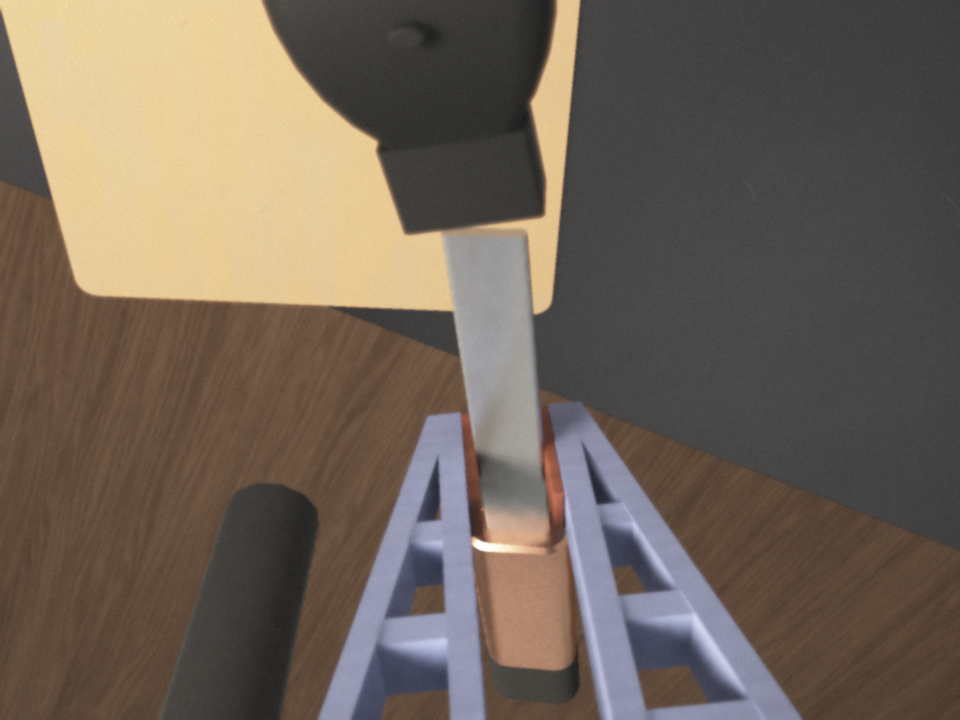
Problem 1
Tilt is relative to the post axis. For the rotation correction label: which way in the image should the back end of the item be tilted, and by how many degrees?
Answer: Right, 7°
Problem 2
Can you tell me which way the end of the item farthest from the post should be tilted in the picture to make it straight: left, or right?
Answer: Right
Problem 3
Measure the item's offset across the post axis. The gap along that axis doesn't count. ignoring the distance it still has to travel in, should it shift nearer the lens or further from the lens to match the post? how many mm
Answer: further from the lens, 1.2 mm
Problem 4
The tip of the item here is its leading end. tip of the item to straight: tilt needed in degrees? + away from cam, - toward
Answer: +2°
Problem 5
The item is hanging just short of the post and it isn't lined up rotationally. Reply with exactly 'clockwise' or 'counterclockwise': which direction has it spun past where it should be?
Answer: counterclockwise
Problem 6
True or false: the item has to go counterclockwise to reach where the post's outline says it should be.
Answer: False.
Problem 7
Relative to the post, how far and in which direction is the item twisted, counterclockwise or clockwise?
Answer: It's twisted 4° counterclockwise.
